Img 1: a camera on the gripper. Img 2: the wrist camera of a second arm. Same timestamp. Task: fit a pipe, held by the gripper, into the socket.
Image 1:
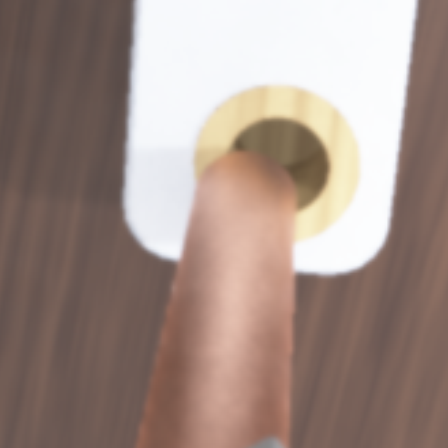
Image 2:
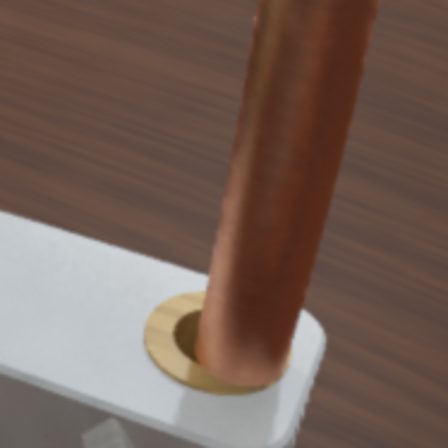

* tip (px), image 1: (245,199)
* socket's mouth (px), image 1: (278,167)
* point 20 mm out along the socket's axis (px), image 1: (274,209)
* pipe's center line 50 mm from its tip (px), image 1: (228,330)
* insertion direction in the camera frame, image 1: [-0.06, -0.35, 0.94]
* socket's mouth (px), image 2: (218,338)
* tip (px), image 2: (240,353)
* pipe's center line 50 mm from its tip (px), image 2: (296,111)
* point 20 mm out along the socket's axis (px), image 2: (237,253)
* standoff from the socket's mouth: 2 mm
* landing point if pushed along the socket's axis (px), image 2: (238,363)
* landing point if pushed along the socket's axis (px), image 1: (246,194)
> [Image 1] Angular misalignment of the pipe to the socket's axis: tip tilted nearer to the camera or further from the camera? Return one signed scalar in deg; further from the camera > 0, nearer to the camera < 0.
0
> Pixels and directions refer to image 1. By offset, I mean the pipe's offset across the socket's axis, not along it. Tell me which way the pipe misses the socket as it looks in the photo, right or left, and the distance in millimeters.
Left, 5 millimeters
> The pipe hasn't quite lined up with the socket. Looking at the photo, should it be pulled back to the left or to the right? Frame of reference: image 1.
It should be pulled back to the right.
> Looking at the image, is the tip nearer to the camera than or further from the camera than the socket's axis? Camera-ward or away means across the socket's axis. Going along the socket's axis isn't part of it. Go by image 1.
further
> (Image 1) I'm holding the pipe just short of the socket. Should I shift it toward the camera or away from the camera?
I should shift it toward the camera.
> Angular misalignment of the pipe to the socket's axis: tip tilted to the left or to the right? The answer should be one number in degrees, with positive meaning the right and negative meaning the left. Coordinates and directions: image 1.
0
